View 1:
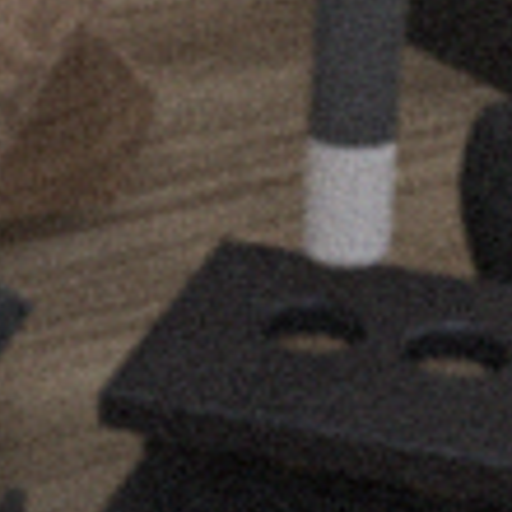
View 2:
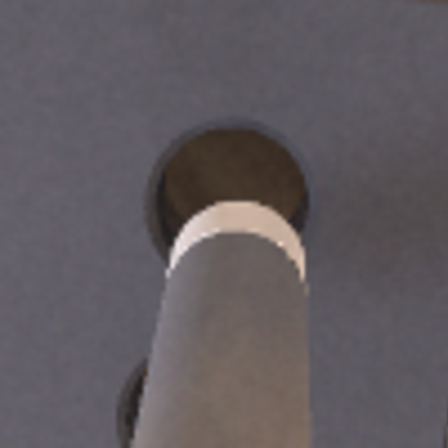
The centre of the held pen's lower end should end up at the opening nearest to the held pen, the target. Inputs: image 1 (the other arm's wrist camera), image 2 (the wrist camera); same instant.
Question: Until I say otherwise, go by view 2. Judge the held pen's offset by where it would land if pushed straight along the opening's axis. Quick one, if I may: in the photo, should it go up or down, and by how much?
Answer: Up, 2.9 mm
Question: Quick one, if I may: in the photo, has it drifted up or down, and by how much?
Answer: Down, 2.9 mm
